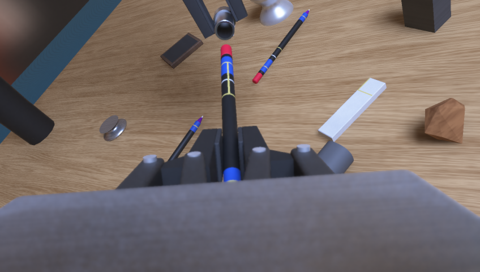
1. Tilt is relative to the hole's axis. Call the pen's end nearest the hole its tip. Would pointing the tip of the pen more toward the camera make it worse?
Yes

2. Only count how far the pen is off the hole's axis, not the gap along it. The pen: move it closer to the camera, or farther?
Closer
